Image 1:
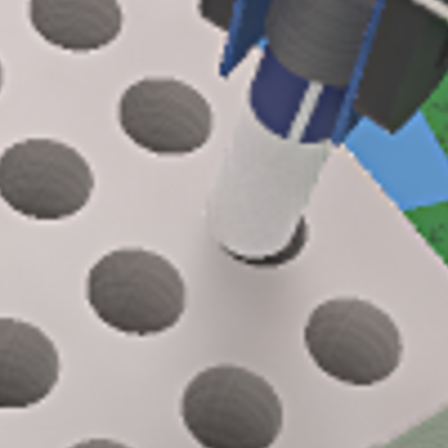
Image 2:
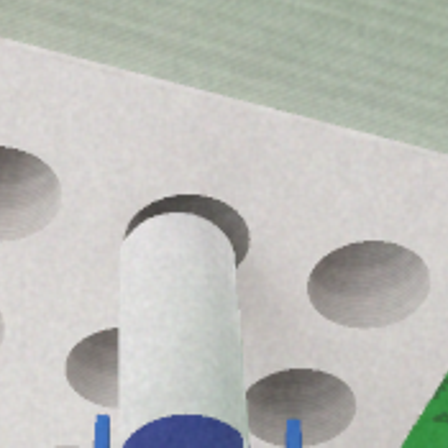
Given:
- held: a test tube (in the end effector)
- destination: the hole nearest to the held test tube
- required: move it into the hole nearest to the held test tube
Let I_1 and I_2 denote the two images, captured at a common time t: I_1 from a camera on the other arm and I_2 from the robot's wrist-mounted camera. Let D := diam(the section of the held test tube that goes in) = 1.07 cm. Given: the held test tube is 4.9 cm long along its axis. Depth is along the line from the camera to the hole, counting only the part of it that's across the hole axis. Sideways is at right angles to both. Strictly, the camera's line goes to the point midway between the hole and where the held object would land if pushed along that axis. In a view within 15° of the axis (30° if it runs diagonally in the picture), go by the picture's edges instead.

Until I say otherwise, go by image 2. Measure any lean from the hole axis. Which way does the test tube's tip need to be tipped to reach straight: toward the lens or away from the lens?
Toward the lens, by 3°.

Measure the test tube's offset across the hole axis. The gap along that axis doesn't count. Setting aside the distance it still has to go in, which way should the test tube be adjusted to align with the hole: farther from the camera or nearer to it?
Nearer

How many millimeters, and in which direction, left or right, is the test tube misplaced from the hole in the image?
1 mm, left

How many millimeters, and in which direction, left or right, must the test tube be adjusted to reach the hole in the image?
1 mm, right
